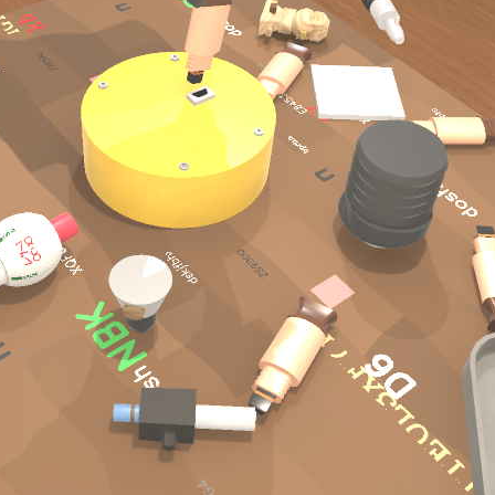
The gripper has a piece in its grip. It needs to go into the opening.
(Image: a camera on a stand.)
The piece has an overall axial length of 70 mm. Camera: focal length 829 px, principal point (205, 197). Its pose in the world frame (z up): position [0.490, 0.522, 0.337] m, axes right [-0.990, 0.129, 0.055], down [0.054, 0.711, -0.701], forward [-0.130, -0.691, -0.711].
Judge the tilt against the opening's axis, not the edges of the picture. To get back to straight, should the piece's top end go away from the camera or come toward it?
Toward

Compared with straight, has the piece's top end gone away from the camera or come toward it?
Away

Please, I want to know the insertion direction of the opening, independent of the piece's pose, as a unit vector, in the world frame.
[0.00, 0.00, -1.00]

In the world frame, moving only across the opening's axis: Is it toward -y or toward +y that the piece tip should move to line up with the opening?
+y

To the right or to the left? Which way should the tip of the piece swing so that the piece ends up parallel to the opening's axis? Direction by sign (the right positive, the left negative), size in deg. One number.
8

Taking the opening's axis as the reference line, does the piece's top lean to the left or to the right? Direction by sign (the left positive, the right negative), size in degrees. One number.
-8

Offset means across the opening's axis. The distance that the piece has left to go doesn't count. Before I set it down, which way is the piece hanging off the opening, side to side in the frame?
Left

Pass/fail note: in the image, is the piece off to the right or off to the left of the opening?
Off to the left

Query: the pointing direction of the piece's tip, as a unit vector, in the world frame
[0.14, 0.01, -0.99]

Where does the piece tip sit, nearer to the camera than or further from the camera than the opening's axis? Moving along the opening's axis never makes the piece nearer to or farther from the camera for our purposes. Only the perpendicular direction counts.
Further

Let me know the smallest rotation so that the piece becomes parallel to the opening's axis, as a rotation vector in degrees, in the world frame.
[-1, 8, 0]
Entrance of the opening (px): (200, 93)
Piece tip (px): (195, 81)
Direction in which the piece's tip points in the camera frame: [-0.19, 0.71, 0.68]
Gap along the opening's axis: 0.59 cm
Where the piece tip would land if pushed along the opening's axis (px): (194, 89)
